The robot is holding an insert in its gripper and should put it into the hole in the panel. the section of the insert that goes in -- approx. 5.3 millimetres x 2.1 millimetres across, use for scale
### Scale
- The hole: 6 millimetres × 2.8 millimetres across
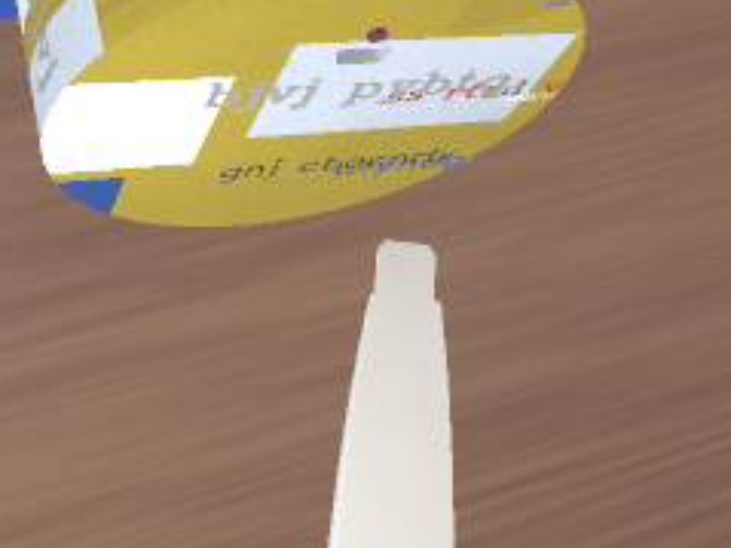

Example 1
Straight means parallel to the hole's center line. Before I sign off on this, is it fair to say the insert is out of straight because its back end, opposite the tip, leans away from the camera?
No

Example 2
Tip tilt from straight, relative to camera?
14° away from the camera.

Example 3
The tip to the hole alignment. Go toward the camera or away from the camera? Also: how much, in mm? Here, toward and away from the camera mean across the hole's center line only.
away, 1.3 mm

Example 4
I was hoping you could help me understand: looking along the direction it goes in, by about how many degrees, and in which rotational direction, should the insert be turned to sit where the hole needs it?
12° clockwise

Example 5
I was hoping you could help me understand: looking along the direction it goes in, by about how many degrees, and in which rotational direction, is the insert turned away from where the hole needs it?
12° counterclockwise
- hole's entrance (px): x=362, y=56
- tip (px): x=405, y=247
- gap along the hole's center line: 20.5 mm
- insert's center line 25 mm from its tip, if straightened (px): x=482, y=523
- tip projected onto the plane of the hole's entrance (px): x=351, y=52
